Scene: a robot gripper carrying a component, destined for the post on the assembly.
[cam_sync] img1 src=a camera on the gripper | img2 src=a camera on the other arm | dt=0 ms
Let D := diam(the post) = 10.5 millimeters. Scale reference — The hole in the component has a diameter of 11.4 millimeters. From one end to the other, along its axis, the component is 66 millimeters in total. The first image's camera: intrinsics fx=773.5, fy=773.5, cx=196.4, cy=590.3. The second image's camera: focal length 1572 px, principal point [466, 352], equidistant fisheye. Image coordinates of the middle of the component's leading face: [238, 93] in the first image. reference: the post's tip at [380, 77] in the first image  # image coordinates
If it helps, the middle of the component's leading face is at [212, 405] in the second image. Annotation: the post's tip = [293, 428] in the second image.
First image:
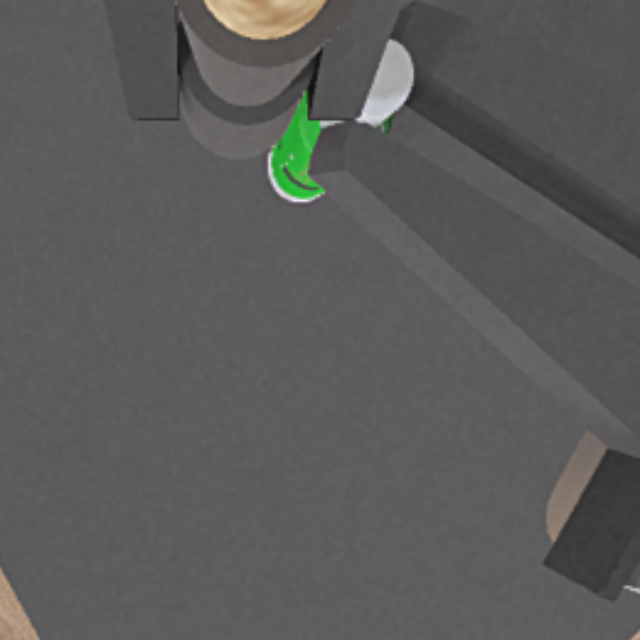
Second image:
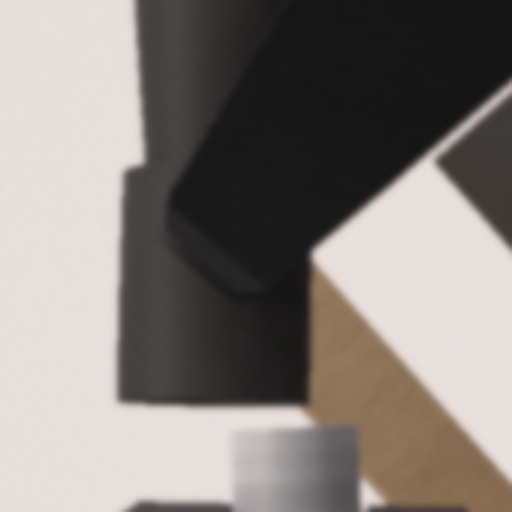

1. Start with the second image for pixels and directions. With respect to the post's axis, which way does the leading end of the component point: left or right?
Left
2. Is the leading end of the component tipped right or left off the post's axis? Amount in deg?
Left, 4°
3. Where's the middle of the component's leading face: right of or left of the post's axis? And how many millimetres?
Left, 6.9 mm
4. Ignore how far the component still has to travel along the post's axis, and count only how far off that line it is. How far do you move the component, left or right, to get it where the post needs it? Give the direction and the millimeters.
6.9 mm right
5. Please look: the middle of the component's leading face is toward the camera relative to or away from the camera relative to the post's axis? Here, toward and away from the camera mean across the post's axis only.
Away
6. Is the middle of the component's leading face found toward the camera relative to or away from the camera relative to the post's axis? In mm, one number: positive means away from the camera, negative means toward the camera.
+21.7
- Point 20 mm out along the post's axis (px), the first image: [412, 41]
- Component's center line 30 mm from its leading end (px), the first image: [252, 20]
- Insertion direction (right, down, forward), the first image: [0.00, -0.37, 0.93]
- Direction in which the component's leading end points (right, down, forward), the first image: [-0.01, -0.31, 0.95]
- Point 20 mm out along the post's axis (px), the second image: [282, 182]
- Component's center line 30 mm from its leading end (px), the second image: [221, 93]
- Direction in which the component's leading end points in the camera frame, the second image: [-0.01, 1.00, -0.07]
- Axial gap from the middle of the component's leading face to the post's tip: 2.8 mm
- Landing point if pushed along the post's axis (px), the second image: [214, 434]
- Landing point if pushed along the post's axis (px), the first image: [238, 97]
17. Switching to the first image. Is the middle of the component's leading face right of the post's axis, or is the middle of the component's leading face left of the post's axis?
Left
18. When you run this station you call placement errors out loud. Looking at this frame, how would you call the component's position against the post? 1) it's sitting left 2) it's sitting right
1
